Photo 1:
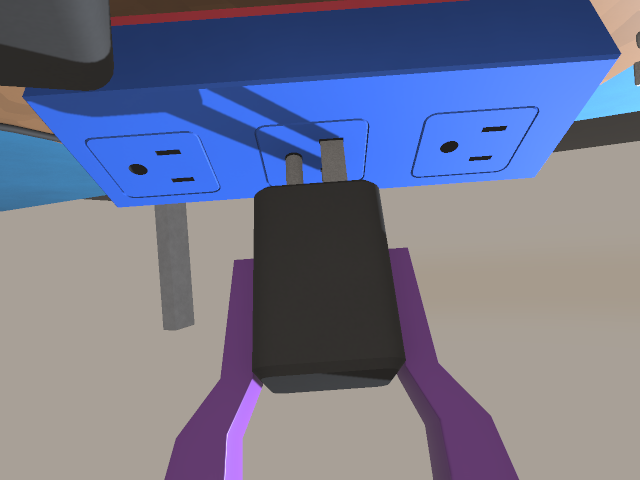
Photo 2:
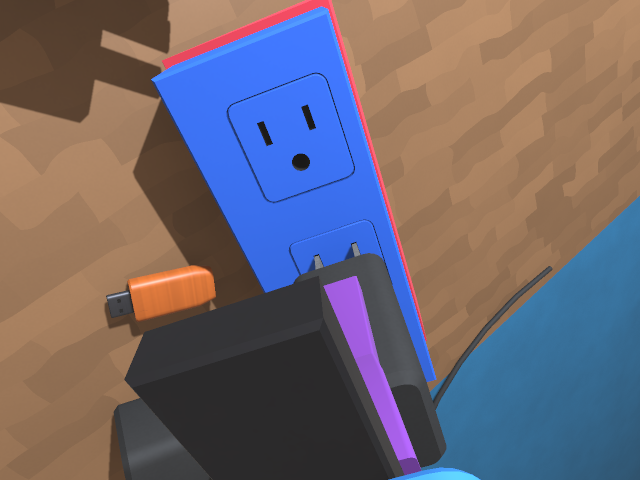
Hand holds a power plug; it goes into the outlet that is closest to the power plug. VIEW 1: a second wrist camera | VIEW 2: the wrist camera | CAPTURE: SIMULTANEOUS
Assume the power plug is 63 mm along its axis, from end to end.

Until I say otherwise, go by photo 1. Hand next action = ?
It's lined up and straight, so guide it straight in.
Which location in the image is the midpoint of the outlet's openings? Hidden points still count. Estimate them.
(313, 156)
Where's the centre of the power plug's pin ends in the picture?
(314, 157)
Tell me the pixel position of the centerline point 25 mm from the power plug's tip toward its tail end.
(319, 232)
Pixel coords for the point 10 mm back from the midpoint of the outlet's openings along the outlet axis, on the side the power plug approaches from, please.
(315, 185)
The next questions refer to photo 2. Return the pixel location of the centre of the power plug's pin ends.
(342, 269)
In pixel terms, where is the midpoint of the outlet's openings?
(342, 269)
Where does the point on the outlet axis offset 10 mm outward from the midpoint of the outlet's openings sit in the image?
(346, 287)
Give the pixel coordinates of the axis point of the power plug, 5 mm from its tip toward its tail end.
(344, 277)
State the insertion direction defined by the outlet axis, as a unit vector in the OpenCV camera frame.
[-0.07, -0.52, 0.85]
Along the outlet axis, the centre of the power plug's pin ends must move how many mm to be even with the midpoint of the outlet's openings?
0.1 mm
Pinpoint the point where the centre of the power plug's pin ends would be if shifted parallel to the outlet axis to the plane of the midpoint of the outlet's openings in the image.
(342, 269)
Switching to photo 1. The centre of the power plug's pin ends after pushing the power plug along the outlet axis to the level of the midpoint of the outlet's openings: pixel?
(313, 157)
